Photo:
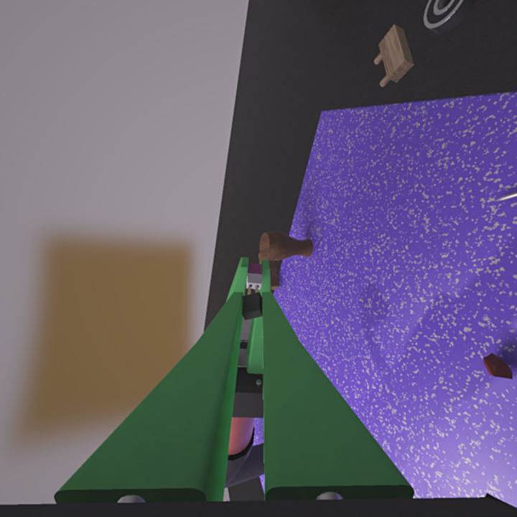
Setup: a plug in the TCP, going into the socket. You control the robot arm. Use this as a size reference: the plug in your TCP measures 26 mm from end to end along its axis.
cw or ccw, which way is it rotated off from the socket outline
ccw
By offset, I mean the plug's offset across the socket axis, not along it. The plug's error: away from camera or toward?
Toward the camera.
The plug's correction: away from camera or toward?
Away from the camera.
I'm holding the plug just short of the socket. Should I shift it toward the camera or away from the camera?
I should shift it away from the camera.
